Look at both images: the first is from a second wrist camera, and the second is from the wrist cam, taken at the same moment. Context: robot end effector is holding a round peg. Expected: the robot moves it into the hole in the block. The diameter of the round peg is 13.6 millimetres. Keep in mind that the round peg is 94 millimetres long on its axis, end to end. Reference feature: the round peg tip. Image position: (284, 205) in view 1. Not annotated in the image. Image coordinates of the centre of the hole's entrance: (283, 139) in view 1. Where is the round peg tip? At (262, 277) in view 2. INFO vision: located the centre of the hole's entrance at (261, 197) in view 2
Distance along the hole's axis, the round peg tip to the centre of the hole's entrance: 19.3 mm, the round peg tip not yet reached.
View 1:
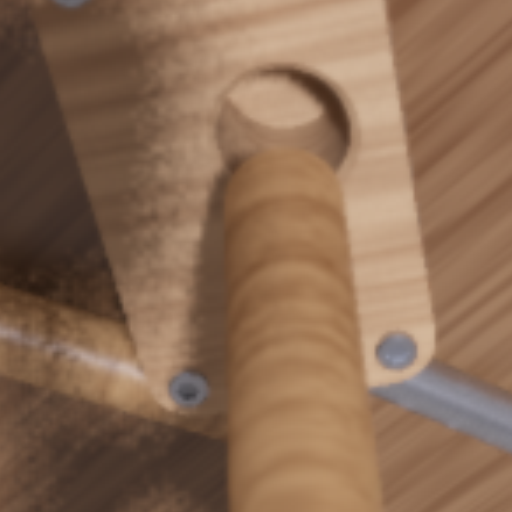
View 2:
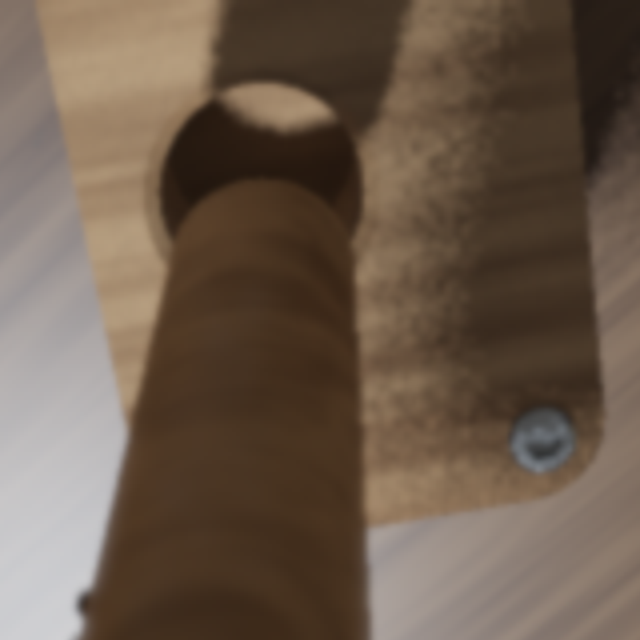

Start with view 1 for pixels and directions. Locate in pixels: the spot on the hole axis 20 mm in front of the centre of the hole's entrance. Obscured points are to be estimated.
(284, 219)

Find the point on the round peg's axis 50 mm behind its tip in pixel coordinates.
(302, 462)

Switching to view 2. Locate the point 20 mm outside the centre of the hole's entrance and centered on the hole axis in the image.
(262, 260)

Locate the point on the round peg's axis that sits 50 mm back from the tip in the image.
(237, 536)

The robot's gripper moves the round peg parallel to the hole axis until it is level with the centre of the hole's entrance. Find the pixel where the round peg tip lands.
(261, 214)

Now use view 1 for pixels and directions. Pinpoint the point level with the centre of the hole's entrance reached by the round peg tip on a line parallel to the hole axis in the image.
(283, 128)

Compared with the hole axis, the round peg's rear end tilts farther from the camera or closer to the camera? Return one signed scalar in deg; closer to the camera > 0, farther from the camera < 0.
0.7

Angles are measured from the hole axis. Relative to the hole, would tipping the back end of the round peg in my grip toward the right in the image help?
No

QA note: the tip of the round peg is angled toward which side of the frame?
Left

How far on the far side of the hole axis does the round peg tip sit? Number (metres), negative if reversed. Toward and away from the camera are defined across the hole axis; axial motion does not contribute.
-0.0013

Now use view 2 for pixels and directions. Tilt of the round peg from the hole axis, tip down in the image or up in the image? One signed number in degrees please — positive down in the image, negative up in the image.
-0.7
